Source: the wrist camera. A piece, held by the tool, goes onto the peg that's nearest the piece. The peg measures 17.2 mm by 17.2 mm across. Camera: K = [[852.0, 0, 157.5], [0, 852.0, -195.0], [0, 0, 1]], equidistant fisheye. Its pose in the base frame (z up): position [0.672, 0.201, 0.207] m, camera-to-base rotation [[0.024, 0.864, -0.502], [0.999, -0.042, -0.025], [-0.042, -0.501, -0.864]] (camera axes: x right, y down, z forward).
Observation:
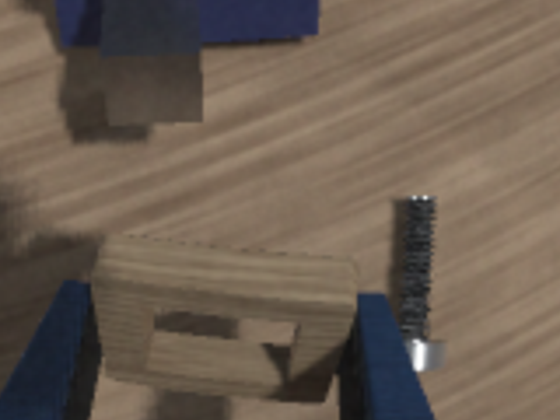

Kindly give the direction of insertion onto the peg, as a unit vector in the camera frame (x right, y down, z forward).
[0.00, -0.44, 0.90]
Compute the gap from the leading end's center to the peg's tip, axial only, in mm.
40.0
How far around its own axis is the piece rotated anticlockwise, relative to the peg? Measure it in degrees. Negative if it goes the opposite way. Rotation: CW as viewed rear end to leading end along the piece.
-2
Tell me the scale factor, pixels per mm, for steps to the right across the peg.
5.8
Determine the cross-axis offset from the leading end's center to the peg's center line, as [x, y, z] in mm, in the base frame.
[-4.1, -10.1, 6.3]
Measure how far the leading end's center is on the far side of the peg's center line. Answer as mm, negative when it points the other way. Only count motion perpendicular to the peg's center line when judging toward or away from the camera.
7.5
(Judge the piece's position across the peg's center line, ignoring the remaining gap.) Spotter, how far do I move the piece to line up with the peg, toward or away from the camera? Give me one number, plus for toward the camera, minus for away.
+7.5 mm
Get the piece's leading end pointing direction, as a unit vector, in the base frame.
[-0.83, 0.18, -0.54]
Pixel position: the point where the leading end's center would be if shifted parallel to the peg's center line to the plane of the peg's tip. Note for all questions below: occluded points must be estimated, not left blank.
(211, 117)
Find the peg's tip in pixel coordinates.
(153, 91)
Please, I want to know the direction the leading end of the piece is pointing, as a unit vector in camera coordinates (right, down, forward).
[0.18, -0.45, 0.87]
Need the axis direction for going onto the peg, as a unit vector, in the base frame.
[-0.83, -0.01, -0.56]
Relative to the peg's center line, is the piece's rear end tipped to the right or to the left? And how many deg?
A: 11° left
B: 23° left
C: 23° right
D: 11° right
A
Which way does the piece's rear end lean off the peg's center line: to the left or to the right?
left
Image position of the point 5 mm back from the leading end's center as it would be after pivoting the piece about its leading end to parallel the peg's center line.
(226, 335)
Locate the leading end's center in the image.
(225, 307)
